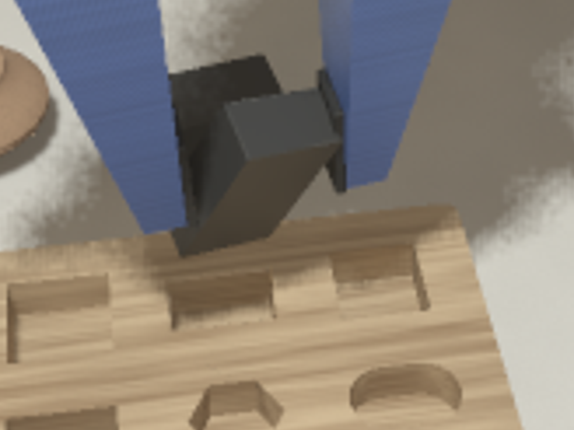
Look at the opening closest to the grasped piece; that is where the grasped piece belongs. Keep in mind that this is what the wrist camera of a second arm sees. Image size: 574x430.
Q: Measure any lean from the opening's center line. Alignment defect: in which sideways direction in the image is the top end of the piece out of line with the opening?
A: Right

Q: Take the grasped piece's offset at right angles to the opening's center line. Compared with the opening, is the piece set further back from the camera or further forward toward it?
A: Further back

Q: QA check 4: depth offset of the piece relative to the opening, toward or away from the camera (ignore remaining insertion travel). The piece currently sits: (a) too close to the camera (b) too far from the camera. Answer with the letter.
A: b

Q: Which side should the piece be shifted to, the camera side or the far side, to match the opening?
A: The camera side, 4 mm.

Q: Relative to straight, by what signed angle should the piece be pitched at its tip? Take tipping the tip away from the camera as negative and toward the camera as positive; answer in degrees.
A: +15.5°

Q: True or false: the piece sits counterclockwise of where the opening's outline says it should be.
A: True.

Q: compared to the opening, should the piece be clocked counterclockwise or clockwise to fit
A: clockwise

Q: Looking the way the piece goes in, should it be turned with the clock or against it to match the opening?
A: With it

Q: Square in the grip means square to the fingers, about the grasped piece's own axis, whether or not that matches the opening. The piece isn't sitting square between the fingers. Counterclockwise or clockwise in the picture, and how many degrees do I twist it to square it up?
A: Clockwise, 8.4°

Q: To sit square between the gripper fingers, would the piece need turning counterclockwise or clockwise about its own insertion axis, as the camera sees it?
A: Clockwise

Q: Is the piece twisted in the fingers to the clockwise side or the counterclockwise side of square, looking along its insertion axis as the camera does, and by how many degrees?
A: the counterclockwise side, 8.4 degrees
